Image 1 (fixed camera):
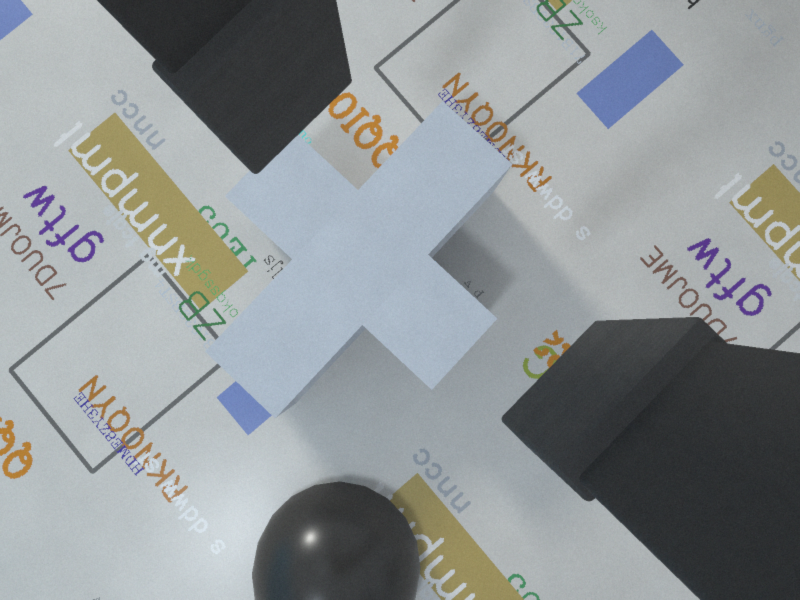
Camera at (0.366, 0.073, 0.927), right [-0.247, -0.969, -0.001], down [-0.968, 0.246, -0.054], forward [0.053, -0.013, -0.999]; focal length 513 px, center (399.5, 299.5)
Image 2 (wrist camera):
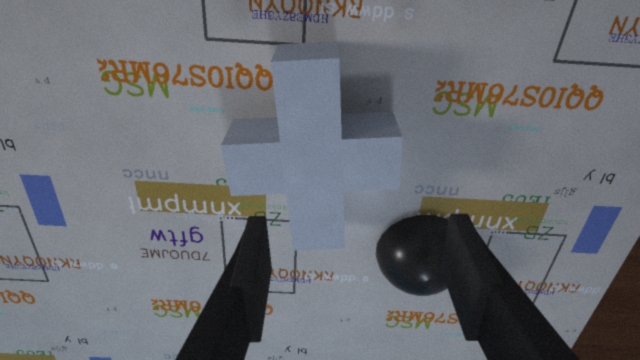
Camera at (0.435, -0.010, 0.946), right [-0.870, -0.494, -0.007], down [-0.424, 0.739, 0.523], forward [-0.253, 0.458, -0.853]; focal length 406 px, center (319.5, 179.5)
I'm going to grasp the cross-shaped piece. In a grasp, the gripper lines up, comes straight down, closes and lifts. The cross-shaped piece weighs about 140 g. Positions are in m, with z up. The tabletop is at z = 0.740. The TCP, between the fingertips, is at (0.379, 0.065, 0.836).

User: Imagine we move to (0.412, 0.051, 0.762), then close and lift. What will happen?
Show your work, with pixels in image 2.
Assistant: Open fingertips: (237, 92) and (367, 90)
Their height above the table: 0.022 m
Way in: clear.
The fingers overlap it by 0.009 m from their tips.
Width at the pads: 0.030 m
Once gripped, the pads press on it head-on.
Weight: about 140 g
Center of mass: (313, 152), 0.036 m horizontally from the middle of where it's gripped
The pads can hold that.
Answer: It's held firmly, and lifts cleanly.
